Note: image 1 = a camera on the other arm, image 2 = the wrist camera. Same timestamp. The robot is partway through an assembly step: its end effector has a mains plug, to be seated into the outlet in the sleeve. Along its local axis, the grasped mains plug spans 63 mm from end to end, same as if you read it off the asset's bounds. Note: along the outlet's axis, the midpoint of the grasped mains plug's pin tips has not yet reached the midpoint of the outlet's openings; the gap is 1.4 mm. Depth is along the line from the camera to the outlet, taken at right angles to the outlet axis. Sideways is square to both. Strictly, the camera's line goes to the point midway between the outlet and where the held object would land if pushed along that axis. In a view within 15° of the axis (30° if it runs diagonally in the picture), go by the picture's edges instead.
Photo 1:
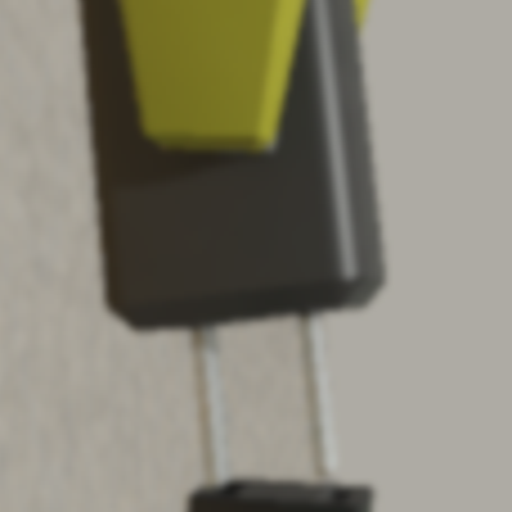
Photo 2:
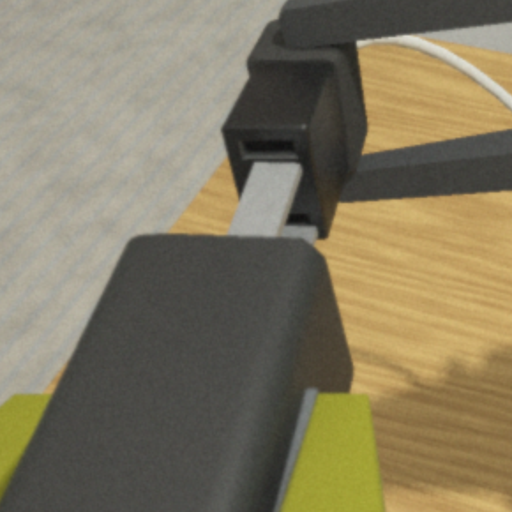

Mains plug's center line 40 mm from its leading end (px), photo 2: x=204, y=448
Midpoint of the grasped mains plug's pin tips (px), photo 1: x=272, y=479
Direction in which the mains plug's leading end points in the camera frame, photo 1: [0.12, 0.99, -0.11]
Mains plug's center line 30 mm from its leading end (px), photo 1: x=246, y=221
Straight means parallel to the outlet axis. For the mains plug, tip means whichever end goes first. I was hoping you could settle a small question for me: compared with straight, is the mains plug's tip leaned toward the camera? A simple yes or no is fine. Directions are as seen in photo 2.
Yes
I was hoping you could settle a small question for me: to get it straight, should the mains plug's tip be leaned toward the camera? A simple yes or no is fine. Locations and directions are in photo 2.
No
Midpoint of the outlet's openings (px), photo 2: x=276, y=186
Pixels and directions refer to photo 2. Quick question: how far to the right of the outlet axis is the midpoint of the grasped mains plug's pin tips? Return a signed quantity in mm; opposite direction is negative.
+2
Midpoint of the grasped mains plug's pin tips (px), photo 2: x=288, y=197
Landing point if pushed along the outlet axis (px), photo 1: x=271, y=492
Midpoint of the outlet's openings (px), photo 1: x=283, y=489
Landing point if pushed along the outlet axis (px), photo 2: x=290, y=192
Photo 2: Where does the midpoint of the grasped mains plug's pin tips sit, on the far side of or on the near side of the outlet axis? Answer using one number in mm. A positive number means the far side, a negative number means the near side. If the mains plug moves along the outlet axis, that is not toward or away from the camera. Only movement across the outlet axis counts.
0
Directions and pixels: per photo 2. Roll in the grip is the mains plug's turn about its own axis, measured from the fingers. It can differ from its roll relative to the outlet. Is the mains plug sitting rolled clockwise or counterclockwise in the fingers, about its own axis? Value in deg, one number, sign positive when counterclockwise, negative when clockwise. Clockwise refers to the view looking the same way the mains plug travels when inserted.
0
